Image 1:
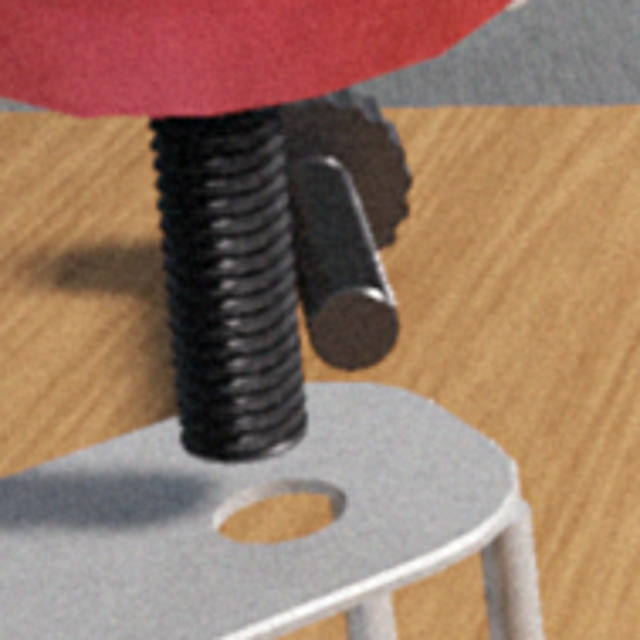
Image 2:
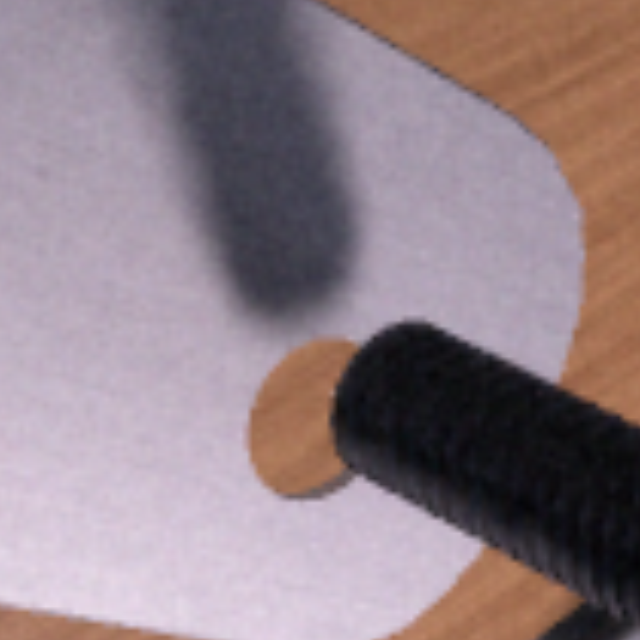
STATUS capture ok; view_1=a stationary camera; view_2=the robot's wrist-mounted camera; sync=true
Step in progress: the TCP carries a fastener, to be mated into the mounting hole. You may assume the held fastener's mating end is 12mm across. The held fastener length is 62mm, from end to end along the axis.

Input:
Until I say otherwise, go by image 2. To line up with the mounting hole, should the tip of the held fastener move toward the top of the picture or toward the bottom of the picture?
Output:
down
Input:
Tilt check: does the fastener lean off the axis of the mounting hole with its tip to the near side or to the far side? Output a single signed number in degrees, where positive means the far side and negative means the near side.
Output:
-3
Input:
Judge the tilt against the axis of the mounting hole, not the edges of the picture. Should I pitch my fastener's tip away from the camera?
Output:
Yes.
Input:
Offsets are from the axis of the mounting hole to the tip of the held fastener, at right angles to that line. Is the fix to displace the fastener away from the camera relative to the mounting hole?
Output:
Yes
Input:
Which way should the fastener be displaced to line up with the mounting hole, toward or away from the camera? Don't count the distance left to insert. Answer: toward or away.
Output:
away
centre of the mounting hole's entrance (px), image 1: (280, 510)
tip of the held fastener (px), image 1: (245, 437)
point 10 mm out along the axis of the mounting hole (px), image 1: (266, 413)
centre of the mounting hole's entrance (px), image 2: (320, 420)
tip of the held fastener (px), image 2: (393, 398)
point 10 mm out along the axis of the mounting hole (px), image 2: (416, 470)
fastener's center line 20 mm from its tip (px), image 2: (608, 510)
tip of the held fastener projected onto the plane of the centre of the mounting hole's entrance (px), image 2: (332, 368)
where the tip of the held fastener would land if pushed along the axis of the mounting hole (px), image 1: (254, 499)
